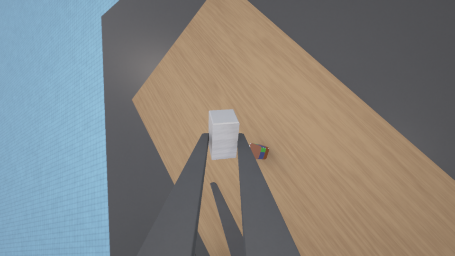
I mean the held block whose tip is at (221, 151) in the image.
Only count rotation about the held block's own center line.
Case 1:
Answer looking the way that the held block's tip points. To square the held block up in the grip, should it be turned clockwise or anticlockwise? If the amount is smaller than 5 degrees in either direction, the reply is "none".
Clockwise
